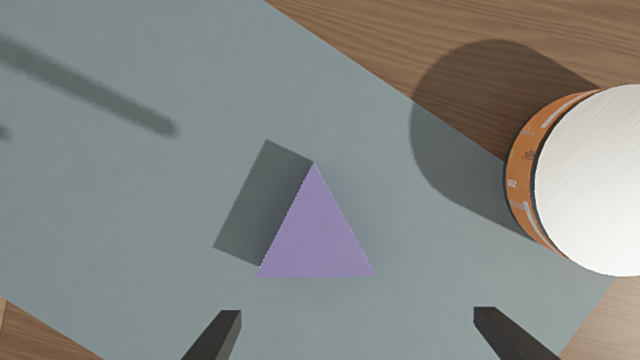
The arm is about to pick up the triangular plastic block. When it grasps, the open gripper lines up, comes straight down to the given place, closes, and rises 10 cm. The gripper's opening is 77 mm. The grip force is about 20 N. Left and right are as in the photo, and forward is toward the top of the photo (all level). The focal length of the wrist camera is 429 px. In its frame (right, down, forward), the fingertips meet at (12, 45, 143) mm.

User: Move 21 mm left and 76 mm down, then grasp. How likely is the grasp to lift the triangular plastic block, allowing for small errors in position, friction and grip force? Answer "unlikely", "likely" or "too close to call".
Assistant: too close to call
